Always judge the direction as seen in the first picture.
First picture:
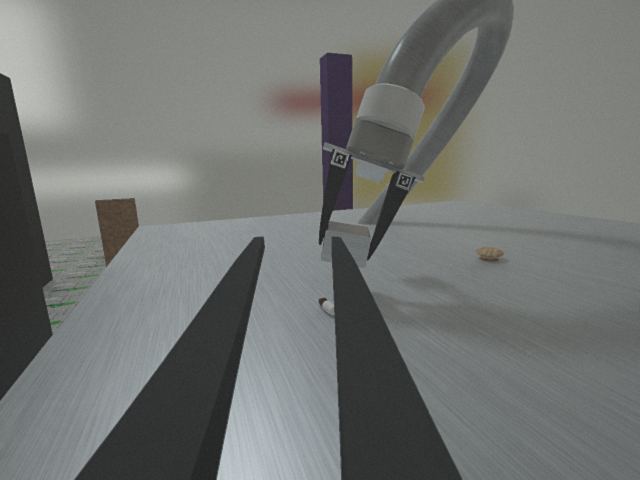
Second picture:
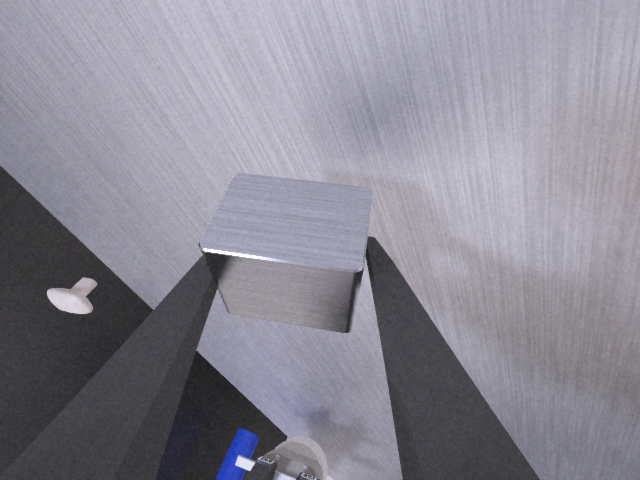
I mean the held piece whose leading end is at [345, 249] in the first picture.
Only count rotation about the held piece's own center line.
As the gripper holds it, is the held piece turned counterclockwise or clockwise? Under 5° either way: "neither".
counterclockwise

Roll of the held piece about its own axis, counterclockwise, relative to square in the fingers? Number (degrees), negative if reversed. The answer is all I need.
10

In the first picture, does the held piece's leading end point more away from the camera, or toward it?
toward
